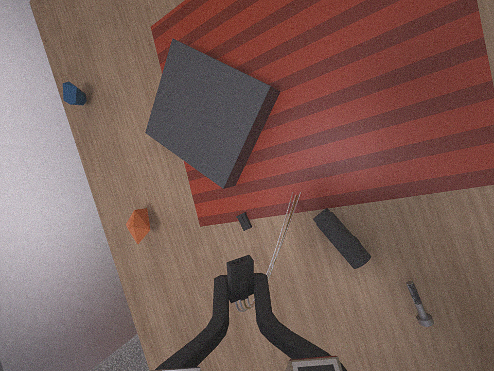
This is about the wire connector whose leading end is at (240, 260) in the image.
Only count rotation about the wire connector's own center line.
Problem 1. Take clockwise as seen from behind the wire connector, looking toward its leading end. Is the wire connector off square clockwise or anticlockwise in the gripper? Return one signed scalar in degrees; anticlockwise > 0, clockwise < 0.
-23.1
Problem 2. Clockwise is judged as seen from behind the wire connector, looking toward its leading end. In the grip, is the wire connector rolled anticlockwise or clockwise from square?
Clockwise
